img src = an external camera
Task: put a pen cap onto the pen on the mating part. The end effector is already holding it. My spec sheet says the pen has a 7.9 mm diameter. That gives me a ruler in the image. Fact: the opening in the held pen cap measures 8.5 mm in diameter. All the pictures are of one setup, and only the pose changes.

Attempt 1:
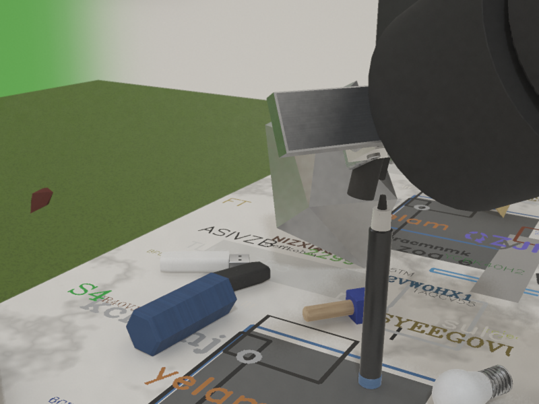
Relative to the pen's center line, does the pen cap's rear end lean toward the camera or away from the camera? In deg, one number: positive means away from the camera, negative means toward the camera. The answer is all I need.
7

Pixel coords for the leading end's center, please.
[360, 196]

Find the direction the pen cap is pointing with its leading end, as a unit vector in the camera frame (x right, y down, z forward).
[-0.20, 0.95, 0.23]

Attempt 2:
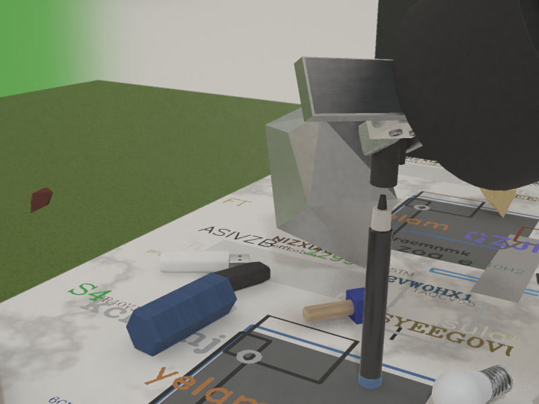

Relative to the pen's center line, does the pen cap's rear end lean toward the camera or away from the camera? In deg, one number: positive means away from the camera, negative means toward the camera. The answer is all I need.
0

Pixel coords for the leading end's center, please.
[383, 184]

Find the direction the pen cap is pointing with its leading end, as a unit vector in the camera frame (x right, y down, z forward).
[-0.02, 0.95, 0.32]

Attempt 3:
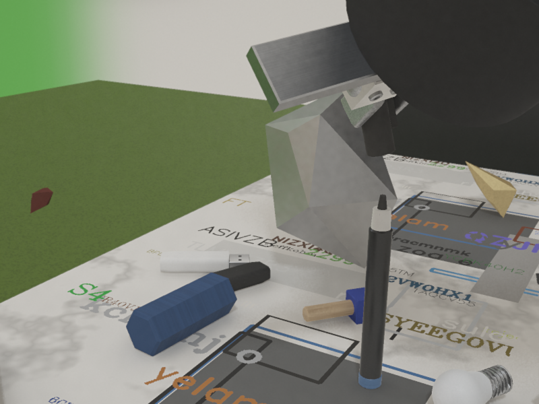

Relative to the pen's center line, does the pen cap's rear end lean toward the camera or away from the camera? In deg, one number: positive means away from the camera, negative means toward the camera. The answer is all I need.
0

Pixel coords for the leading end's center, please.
[381, 152]

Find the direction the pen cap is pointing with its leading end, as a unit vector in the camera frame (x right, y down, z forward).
[0.21, 0.94, 0.27]

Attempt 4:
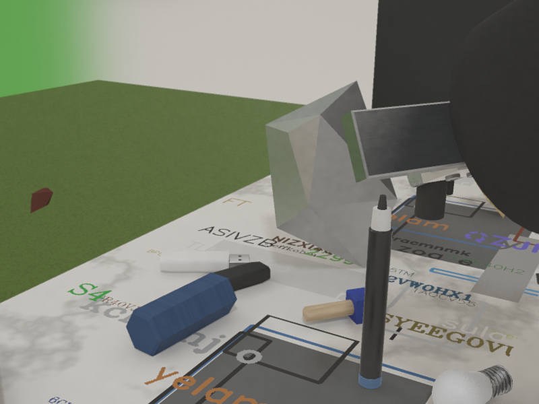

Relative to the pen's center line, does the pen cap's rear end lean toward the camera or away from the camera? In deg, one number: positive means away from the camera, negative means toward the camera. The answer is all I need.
0

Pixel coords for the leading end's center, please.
[429, 215]

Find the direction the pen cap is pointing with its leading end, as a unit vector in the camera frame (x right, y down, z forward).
[-0.02, 0.95, 0.32]

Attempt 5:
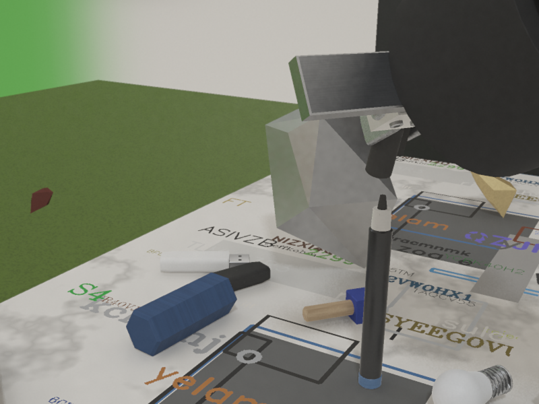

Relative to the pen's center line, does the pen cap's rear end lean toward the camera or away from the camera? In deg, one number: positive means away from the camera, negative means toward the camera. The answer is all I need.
-14

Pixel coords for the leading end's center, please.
[378, 171]

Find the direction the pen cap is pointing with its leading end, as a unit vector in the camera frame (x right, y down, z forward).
[-0.14, 0.82, 0.56]

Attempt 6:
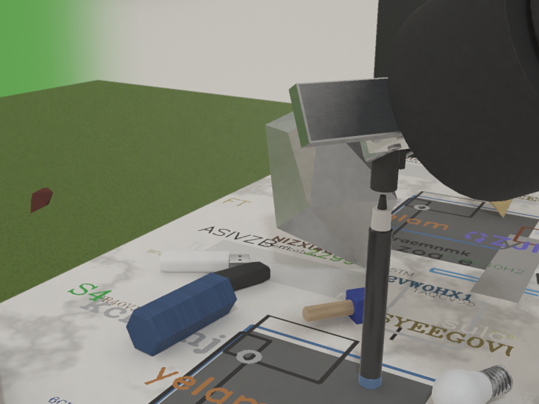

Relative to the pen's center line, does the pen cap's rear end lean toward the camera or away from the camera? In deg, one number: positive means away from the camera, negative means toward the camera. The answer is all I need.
0

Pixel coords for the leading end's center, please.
[383, 188]

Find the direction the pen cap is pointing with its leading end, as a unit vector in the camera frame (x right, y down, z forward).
[-0.01, 0.95, 0.32]

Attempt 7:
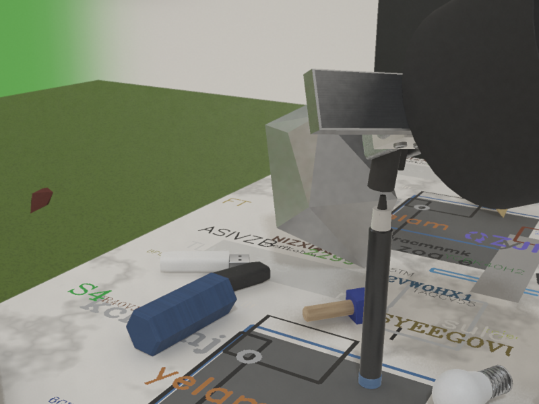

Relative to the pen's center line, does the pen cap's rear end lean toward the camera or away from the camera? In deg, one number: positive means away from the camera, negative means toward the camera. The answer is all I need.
1

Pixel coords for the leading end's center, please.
[380, 188]

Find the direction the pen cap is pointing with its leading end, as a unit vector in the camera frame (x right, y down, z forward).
[-0.12, 0.94, 0.32]

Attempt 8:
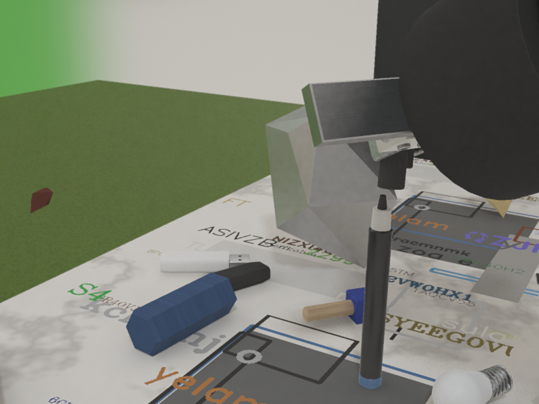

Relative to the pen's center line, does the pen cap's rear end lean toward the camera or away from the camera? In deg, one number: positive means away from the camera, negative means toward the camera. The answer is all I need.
9

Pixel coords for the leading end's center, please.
[390, 187]

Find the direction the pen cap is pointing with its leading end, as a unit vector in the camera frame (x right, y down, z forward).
[-0.06, 0.98, 0.18]
